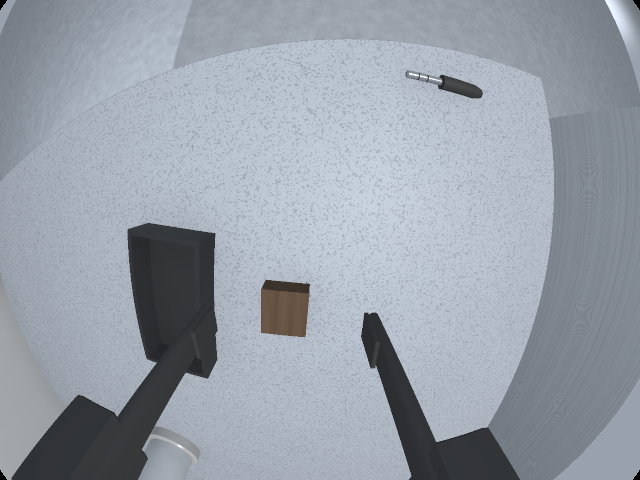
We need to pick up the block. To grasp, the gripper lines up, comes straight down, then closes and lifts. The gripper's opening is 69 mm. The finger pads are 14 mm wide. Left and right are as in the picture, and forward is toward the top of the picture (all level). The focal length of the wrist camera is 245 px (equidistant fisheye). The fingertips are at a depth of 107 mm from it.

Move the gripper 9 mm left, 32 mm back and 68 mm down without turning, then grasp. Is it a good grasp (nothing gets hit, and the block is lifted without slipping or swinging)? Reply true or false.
true

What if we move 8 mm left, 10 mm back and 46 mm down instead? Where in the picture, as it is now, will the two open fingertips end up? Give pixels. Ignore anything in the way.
[232, 296] and [336, 300]

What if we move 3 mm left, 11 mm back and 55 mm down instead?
[241, 291] and [341, 295]

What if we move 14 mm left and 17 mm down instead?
[203, 300] and [329, 307]
